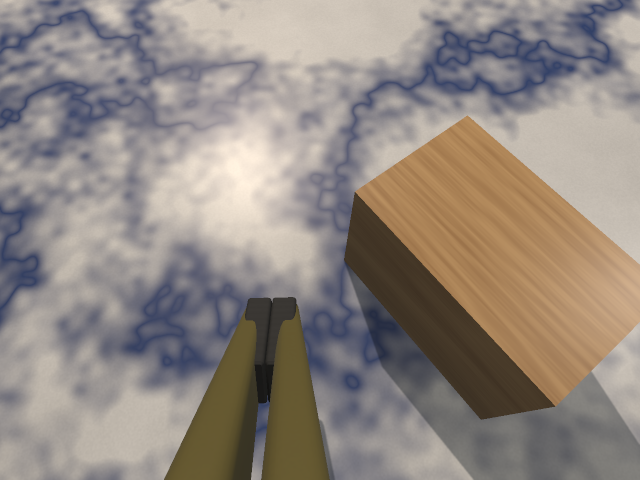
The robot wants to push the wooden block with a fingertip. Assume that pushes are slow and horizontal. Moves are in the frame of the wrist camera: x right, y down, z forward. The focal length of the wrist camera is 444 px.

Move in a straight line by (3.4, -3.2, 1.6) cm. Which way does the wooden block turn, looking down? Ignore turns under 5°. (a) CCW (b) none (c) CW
c

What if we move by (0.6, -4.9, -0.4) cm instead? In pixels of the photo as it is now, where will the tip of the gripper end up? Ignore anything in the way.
(295, 126)

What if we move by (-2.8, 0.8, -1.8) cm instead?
(137, 364)
